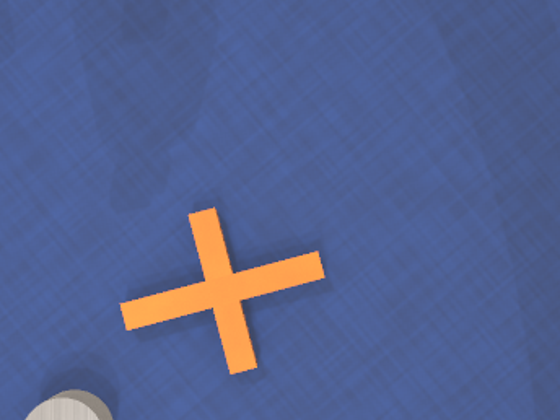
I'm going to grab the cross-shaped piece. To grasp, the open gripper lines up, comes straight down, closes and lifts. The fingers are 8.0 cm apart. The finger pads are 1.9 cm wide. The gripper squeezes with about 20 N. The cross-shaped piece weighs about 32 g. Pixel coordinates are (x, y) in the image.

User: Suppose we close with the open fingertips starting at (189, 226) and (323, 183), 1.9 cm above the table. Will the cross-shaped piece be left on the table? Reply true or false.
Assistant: true
